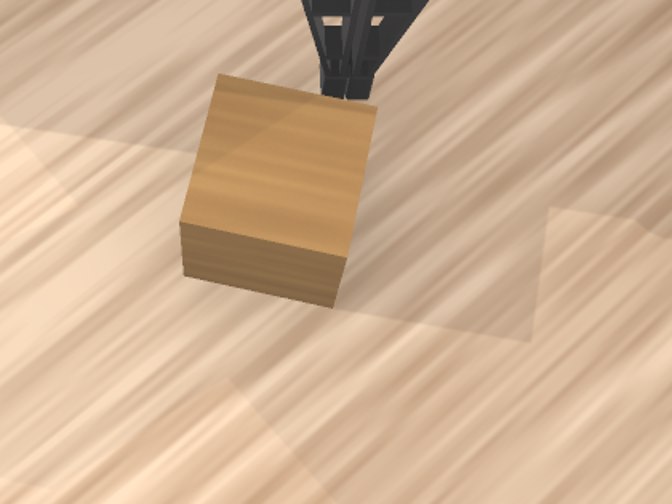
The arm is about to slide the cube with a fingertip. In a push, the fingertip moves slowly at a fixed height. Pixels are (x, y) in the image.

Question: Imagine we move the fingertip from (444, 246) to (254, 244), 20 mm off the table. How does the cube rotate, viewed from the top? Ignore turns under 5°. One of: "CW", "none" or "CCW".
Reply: CW
